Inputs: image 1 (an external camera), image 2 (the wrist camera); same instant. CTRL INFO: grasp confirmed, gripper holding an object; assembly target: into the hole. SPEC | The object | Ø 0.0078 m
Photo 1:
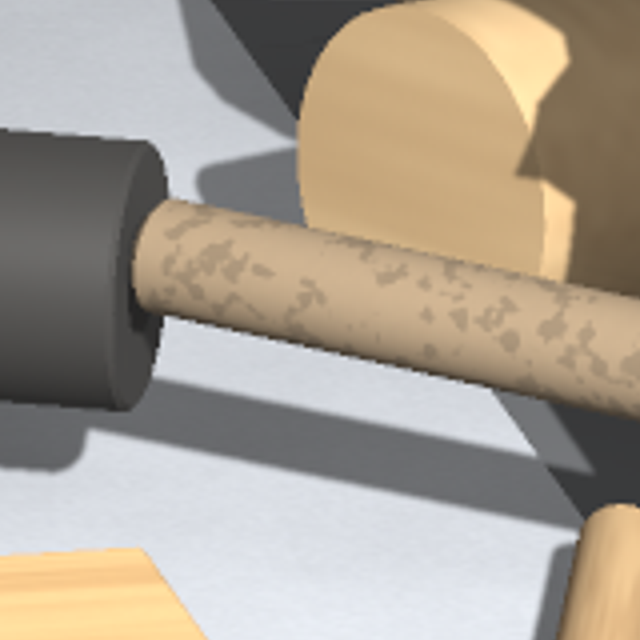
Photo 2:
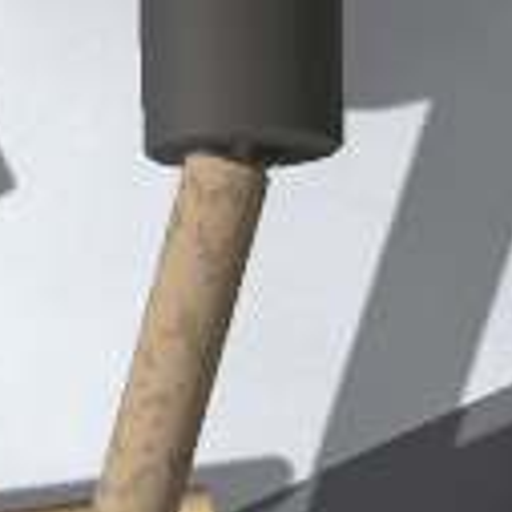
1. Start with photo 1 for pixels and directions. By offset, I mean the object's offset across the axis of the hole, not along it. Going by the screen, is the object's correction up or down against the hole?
The correction is down on the screen.

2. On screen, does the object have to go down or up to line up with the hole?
Down

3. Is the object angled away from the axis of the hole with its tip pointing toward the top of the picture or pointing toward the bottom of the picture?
Up

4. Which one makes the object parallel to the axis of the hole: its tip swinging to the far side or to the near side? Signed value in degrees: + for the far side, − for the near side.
-16

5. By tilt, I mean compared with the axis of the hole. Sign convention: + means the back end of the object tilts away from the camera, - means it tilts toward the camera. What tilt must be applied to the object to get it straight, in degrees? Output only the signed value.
+16

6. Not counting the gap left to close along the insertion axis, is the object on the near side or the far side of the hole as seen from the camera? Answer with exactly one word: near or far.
near

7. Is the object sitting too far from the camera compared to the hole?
No

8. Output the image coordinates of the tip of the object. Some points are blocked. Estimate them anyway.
(154, 253)

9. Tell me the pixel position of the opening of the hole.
(142, 277)

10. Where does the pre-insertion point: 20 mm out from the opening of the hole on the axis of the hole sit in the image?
(440, 302)

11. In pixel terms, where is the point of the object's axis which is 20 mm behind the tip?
(423, 312)

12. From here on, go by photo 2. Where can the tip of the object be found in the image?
(230, 161)

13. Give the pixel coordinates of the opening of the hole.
(243, 152)

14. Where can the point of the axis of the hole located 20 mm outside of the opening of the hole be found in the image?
(249, 375)

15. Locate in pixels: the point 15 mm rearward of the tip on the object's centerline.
(185, 325)

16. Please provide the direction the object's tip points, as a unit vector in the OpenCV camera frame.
[0.26, -0.96, -0.11]

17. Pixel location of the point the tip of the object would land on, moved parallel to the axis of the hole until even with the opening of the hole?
(229, 148)

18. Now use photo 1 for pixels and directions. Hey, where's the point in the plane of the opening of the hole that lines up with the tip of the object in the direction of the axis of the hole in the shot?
(138, 252)

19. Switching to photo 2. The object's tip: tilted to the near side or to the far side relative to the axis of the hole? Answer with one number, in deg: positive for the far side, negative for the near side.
-1

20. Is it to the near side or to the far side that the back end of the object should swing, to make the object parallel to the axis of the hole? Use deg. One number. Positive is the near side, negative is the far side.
1

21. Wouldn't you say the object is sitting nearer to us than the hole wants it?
Yes

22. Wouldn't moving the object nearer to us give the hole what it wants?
No

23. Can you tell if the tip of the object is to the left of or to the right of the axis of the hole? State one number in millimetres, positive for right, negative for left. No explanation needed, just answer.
-1.2

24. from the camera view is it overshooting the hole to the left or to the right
to the left

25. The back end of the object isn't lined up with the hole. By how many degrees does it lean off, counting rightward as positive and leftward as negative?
-17°
